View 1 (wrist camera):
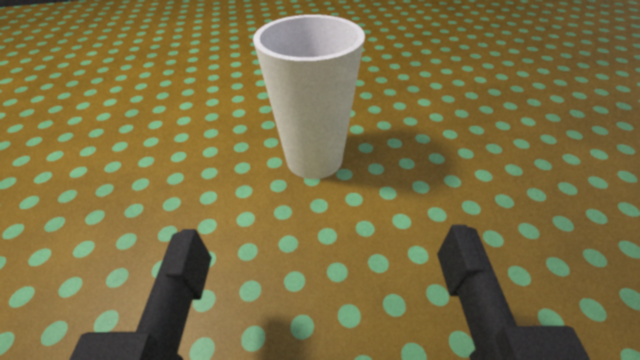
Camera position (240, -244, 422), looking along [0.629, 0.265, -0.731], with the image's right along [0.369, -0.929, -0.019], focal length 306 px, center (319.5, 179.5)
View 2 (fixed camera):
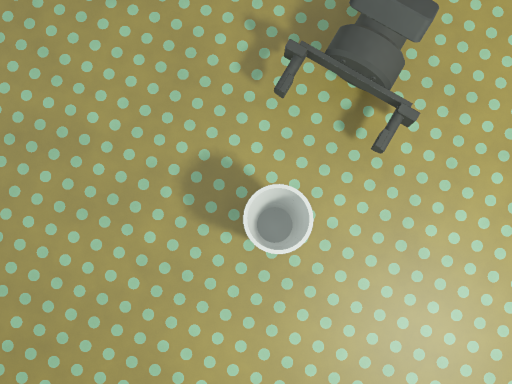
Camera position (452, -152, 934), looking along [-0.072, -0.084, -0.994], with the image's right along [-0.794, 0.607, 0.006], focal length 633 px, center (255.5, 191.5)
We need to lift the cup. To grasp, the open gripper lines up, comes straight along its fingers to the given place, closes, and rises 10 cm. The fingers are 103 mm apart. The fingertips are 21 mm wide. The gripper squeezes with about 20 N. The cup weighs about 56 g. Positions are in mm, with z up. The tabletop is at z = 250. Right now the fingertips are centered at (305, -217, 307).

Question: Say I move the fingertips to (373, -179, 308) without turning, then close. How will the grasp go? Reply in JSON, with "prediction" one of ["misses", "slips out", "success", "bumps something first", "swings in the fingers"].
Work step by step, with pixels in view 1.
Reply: Open fingertips: (221, 132) and (391, 129)
Their height above the table: 58 mm
Way in: clear.
Between the pads: nothing. They close 7 mm short of it.
Answer: {"prediction": "misses"}

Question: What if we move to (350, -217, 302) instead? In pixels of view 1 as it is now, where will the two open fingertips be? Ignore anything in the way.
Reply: (258, 180) and (450, 177)

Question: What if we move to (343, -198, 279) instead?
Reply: (231, 207) and (403, 204)
